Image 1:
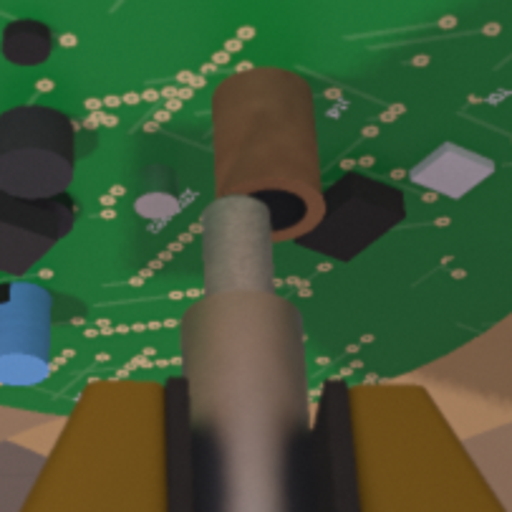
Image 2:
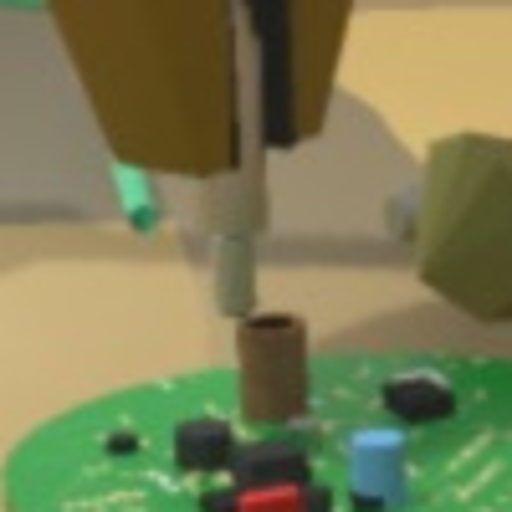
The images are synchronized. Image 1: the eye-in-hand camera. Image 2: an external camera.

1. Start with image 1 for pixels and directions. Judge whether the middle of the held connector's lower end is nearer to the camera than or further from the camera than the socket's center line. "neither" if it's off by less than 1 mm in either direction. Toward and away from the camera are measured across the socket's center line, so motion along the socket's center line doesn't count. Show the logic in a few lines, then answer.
Image 1: leading end at (235, 207), socket at (269, 210)
Image 2: leading end at (236, 313), socket at (270, 323)
Let g be the gap along the axis, d the offset away from image 1's camera, and s the offset to the right in image 1
s ≈ -2.8 mm
In image 1 it looks -0.4 mm out along the axis: 0.81 g + 0.58 d + 0.01 s = -0.4
In image 2 it looks -4.2 mm across the axis (right is positive): 0.86 d + 0.52 s = -4.2
Solving: g = 1.8 mm, d = -3.2 mm
Final answer: nearer
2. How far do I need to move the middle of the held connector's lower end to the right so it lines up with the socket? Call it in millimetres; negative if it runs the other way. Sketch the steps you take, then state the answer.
Leading end at (235, 207), socket at (269, 210)
Gap along the axis ≈ 1.8 mm
Pushed straight in, it lands at (234, 189)
Its miss has a component of 33.9 px to the left
Scale that way ≈ 12.07 px/mm
Offset = 33.9 / 12.07 = 2.8 mm
Final answer: 2.8
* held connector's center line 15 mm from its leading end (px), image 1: (243, 368)
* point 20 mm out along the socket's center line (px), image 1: (285, 424)
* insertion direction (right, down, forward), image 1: [0.02, -0.79, 0.62]
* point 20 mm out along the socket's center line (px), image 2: (262, 169)
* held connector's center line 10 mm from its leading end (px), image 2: (232, 236)
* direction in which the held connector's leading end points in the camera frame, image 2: [0.06, 0.93, 0.37]
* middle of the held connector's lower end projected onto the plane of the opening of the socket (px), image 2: (237, 327)
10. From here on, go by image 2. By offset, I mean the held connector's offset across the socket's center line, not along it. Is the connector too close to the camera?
Yes.
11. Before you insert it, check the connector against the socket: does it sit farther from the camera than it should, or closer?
Closer
